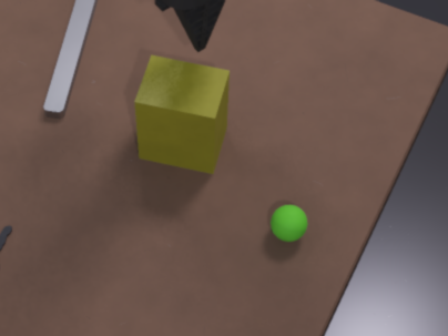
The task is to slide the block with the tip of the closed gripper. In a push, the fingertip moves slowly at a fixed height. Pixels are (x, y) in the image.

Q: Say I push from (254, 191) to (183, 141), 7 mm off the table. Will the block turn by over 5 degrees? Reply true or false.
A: true
